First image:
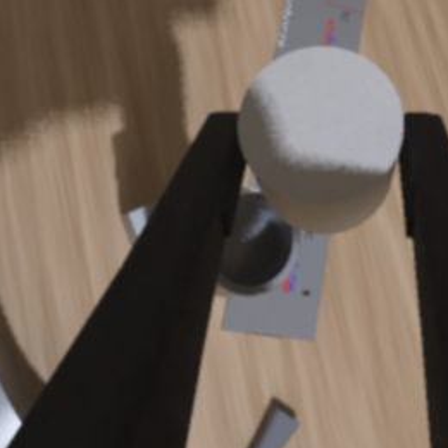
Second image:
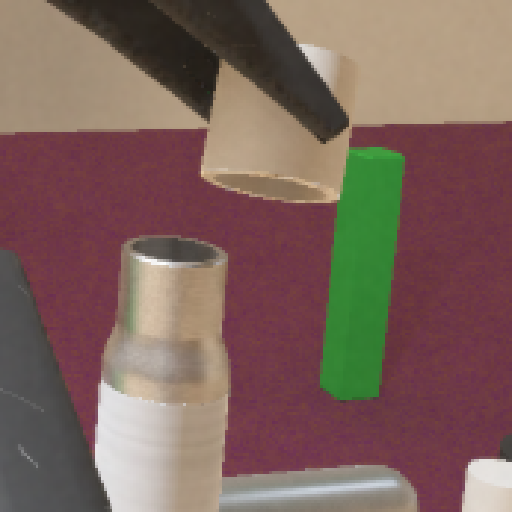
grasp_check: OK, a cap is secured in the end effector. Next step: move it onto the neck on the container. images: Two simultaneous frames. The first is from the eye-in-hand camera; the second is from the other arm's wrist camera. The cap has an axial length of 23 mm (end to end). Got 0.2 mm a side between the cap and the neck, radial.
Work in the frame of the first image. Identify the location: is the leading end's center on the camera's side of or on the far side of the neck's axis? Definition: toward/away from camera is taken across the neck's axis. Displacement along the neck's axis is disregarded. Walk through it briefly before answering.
The first image: leading end at (325, 165), neck at (252, 242)
The second image: leading end at (269, 187), neck at (174, 249)
Let g be the gap along the axis, d the offset away from the first image's camera, and s the offset downward in the first image
s ≈ -12.0 mm
In the first image it looks 10.7 mm out along the axis: 0.23 g + 0.95 d + 0.21 s = 10.7
In the second image it looks 12.4 mm out along the axis: 0.96 g - 0.25 d - 0.09 s = 12.4
Solving: g = 14.5 mm, d = 10.4 mm
Answer: far side
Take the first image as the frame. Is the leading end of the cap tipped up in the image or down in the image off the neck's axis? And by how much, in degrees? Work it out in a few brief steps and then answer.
Leading end at (325, 165)
20 mm back along its center line: (321, 127)
If it were straight, that would be at (370, 154)
The difference has a component of 31.0 px up in the image
At about 6.89 px/mm, that's 31.0 / 6.89 = 4.5 mm
Its tail end leans asin(4.5 / 20) = 13° that way, so its leading end points down in the image
Answer: down, 13°
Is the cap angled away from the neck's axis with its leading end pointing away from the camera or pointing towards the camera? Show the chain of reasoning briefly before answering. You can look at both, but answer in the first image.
Leading end at (325, 165)
20 mm back along its center line: (321, 127)
If it were straight, that would be at (370, 154)
The difference has a component of 42.1 px towards the camera
At about 6.38 px/mm, that's 42.1 / 6.38 = 6.6 mm
Its tail end leans asin(6.6 / 20) = 19° that way, so its leading end points away from the camera
Answer: away
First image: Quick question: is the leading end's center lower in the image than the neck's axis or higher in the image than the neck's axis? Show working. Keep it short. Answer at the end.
Leading end at (325, 165), neck at (252, 242)
Gap along the axis ≈ 14.4 mm
Pushed straight on, it lands at (301, 171)
Its miss has a component of 65.4 px up in the image
Scale that way ≈ 5.43 px/mm
Offset = 65.4 / 5.43 = 12.0 mm
Answer: higher
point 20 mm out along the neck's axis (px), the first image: (281, 245)
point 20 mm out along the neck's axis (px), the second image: (183, 142)
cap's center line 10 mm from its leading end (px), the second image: (278, 132)
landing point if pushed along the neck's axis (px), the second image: (261, 266)
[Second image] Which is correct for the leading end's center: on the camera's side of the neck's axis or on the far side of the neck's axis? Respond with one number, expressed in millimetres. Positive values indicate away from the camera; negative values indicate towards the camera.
-5.1
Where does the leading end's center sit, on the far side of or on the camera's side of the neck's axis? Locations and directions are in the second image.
camera's side
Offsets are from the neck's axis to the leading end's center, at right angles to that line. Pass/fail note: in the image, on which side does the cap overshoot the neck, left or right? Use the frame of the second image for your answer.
Right
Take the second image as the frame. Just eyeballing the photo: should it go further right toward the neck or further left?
It should go further left.
